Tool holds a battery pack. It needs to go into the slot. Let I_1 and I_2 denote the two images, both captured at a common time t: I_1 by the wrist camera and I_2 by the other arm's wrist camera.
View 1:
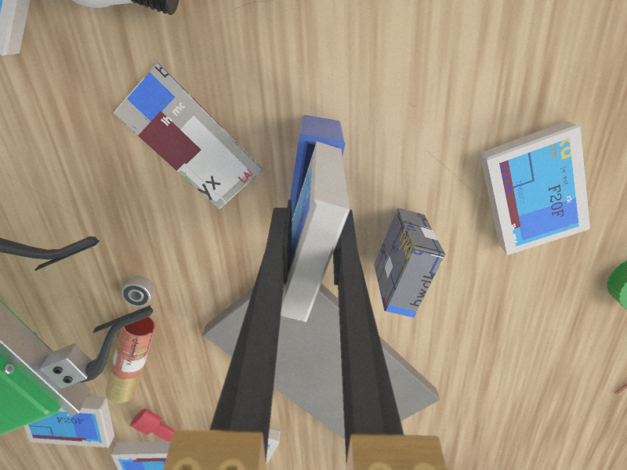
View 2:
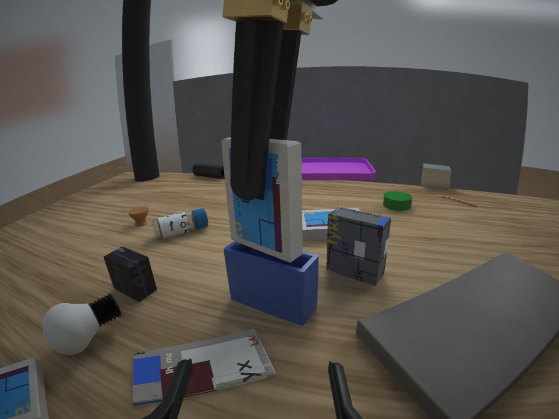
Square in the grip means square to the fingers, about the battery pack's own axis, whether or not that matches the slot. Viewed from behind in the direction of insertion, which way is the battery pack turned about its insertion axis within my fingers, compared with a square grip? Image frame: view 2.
Clockwise
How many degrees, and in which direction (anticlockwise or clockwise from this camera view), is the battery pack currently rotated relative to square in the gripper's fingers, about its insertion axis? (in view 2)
15°, clockwise
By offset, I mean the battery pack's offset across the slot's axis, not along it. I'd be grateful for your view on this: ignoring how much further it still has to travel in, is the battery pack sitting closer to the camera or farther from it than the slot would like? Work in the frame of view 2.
farther
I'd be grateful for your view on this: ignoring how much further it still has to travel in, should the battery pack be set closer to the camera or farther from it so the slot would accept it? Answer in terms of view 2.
closer
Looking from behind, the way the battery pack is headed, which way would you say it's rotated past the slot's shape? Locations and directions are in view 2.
Clockwise.
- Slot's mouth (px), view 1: (312, 195)
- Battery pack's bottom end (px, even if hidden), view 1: (313, 191)
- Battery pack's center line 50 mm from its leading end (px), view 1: (310, 244)
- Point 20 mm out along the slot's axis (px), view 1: (311, 213)
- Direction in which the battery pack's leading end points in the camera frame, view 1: [0.01, -0.49, 0.87]
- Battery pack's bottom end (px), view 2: (265, 248)
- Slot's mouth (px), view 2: (269, 252)
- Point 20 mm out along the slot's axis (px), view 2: (267, 221)
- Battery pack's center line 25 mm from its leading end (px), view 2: (262, 209)
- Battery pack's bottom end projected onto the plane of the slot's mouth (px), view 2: (265, 251)
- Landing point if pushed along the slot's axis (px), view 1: (313, 189)
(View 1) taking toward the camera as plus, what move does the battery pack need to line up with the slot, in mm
-2.9 mm
